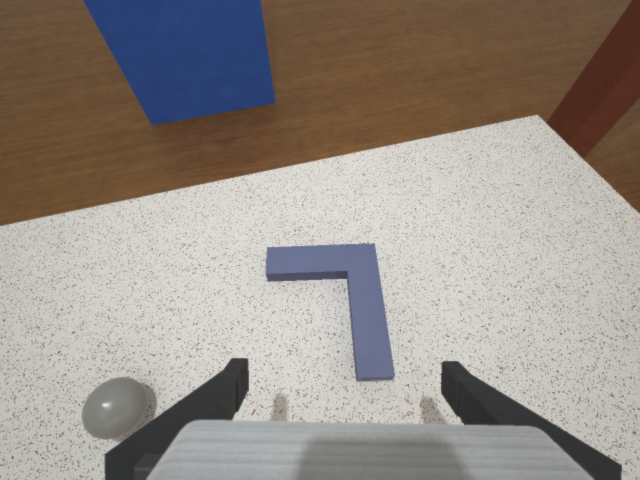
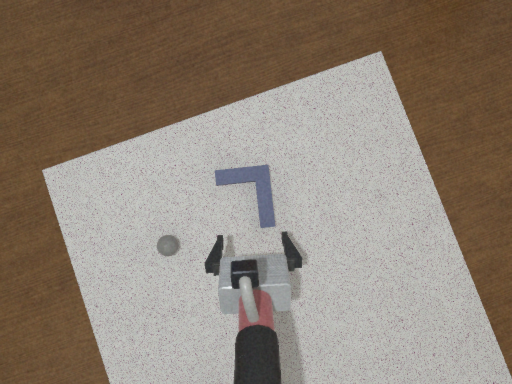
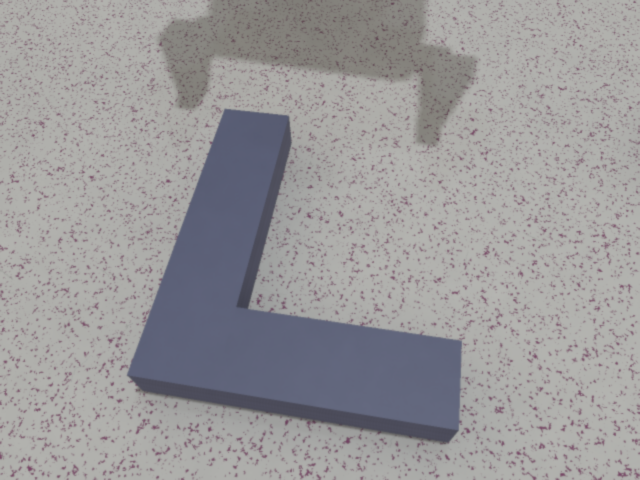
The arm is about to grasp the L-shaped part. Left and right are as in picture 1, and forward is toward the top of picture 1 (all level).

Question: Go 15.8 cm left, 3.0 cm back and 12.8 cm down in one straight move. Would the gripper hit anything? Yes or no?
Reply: Yes
